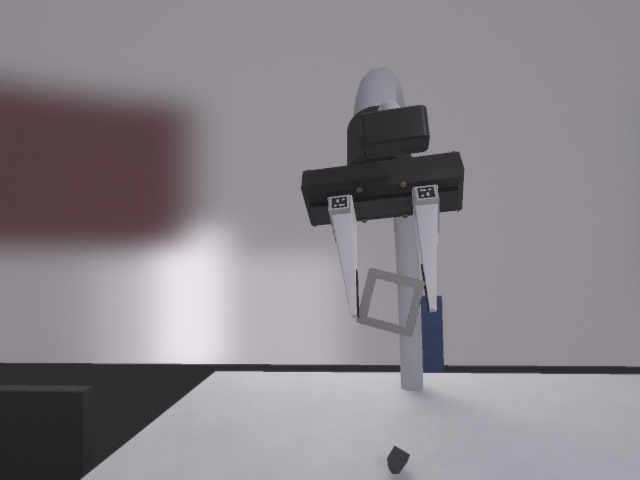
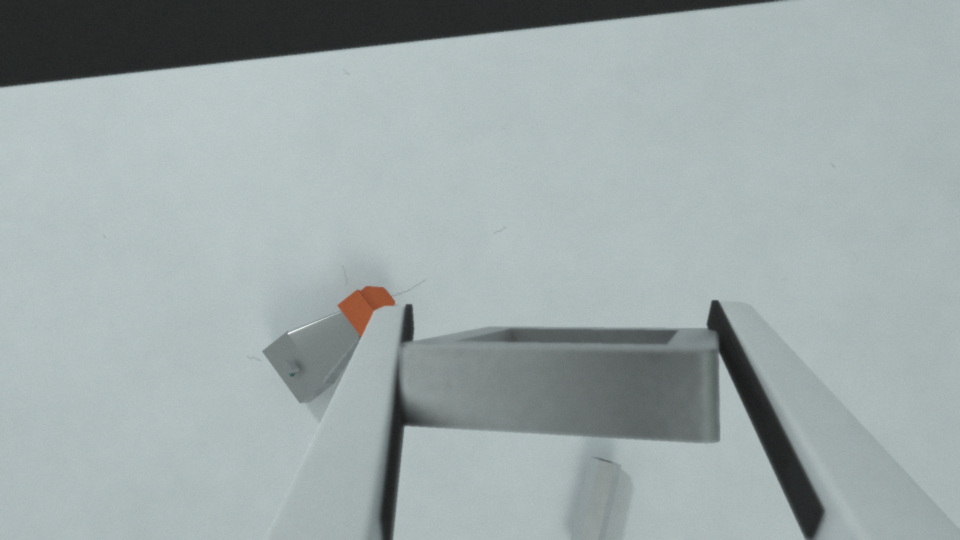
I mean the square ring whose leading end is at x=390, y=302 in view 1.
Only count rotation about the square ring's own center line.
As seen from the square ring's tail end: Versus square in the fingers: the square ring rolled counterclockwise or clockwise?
Counterclockwise
